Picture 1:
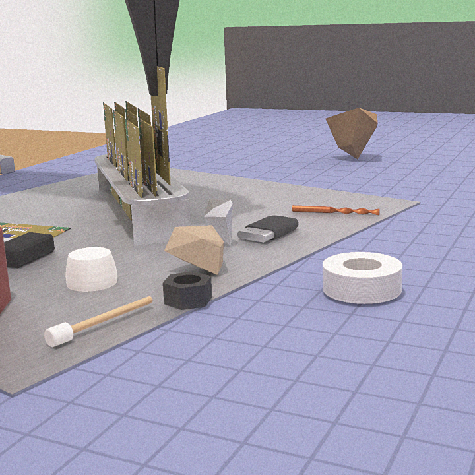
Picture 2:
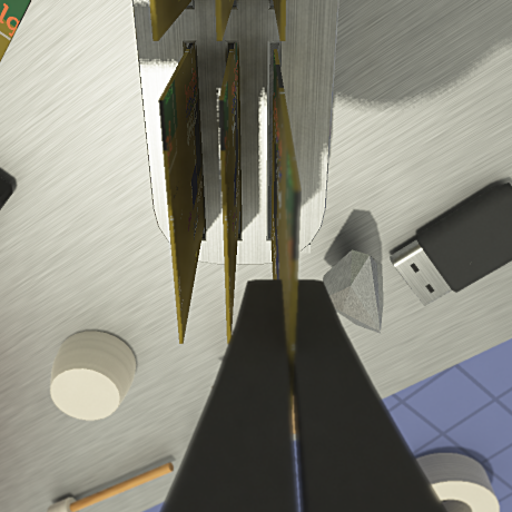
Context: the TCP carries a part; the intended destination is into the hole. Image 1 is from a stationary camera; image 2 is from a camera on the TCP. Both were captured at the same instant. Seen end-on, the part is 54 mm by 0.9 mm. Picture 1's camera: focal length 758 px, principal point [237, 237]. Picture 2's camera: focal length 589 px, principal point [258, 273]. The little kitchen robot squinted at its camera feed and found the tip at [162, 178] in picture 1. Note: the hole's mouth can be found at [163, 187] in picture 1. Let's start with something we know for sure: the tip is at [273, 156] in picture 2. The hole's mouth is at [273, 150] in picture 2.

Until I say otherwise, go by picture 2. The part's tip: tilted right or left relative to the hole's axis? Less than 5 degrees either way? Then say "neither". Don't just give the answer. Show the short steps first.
Tip at [273, 156]
50 mm back along its center line: [281, 246]
If it were straight, that would be at [279, 245]
The difference has a component of 1.3 px right
At about 5.22 px/mm, that's 1.3 / 5.22 = 0.2 mm
Its tail end leans asin(0.2 / 50) = 0° that way
Final answer: neither
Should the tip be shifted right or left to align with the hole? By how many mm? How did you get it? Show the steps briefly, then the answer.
Tip at [273, 156], hole at [273, 150]
Gap along the axis ≈ 6.7 mm
Pushed straight in, it lands at [273, 147]
Its miss has a component of 0.2 px right
Scale that way ≈ 3.65 px/mm
Offset = 0.2 / 3.65 = 0.1 mm
Final answer: 0.1 mm left
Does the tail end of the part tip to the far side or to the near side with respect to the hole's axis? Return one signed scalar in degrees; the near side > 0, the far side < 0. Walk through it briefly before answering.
Tip at [273, 156]
50 mm back along its center line: [281, 246]
If it were straight, that would be at [279, 245]
The difference has a component of 1.3 px to the far side
At about 4.59 px/mm, that's 1.3 / 4.59 = 0.3 mm
Its tail end leans asin(0.3 / 50) = 0° that way
Final answer: 0
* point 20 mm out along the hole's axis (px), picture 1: [161, 161]
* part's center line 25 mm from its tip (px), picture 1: [160, 146]
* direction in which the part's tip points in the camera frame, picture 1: [0.03, 0.96, 0.29]
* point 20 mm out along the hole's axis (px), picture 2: [275, 177]
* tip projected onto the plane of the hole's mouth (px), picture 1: [163, 186]
